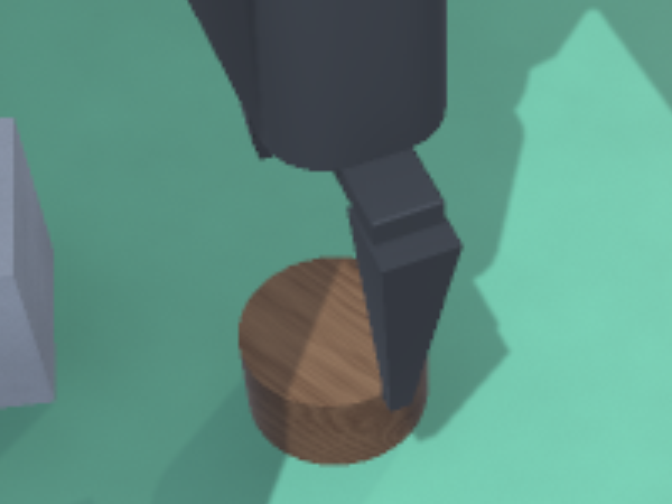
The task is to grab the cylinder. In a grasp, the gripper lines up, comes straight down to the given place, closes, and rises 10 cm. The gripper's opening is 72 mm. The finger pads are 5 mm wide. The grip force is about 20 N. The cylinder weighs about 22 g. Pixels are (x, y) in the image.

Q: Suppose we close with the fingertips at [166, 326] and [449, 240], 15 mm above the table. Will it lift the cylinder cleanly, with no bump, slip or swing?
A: No
